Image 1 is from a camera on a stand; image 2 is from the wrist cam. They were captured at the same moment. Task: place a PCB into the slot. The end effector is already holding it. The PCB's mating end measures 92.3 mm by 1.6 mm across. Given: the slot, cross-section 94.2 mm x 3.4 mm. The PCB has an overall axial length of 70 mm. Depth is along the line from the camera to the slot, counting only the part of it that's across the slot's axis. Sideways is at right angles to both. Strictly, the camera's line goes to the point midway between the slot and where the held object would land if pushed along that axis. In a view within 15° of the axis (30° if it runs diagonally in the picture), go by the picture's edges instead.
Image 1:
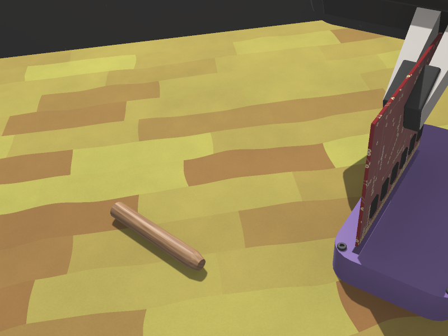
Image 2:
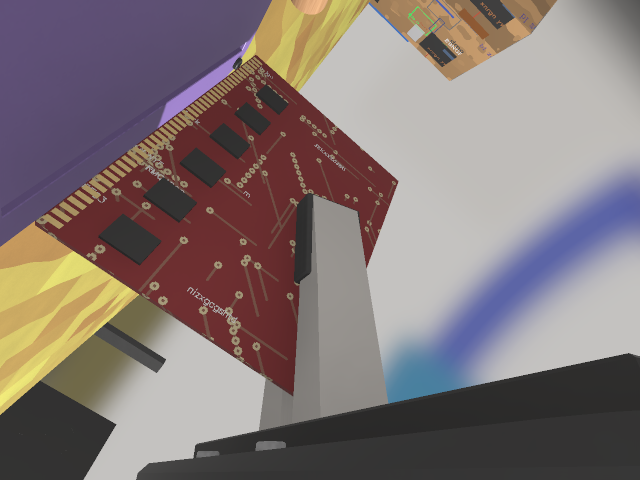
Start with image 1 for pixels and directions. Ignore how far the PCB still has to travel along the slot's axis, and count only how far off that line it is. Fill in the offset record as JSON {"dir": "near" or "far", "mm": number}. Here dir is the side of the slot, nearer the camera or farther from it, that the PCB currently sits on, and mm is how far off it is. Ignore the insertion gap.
{"dir": "near", "mm": 0.8}
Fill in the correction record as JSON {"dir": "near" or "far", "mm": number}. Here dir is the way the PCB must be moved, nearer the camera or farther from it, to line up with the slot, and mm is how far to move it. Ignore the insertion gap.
{"dir": "far", "mm": 0.8}
